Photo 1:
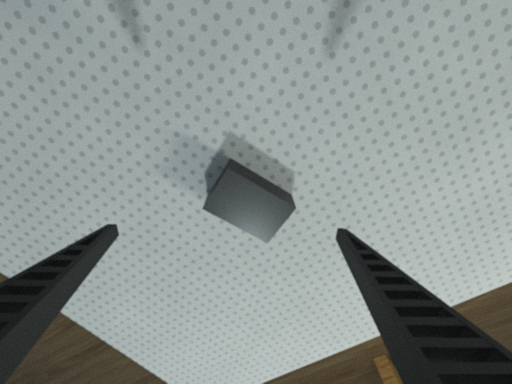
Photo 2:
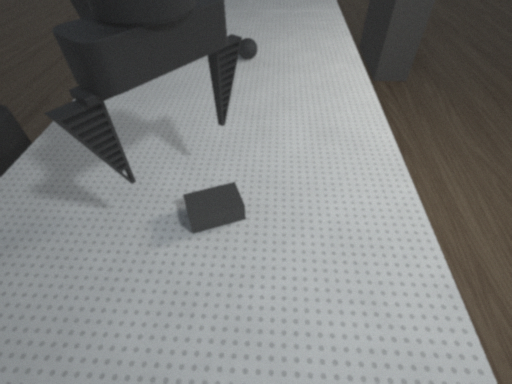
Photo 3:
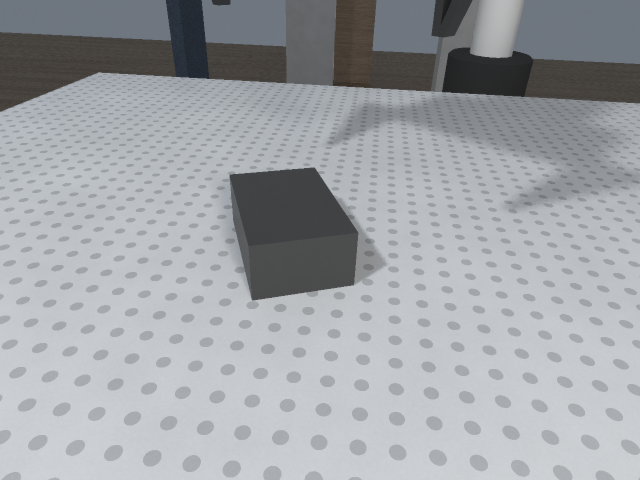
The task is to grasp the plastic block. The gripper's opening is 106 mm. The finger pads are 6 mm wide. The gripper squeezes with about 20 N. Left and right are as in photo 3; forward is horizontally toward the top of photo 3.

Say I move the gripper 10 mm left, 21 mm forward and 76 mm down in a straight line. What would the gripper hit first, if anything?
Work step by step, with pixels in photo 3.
Path of the gripper's tip: [311, 17] to [289, 181]
Height above the table: 87 mm to 11 mm
Nothing is in the way.
Answer: Nothing
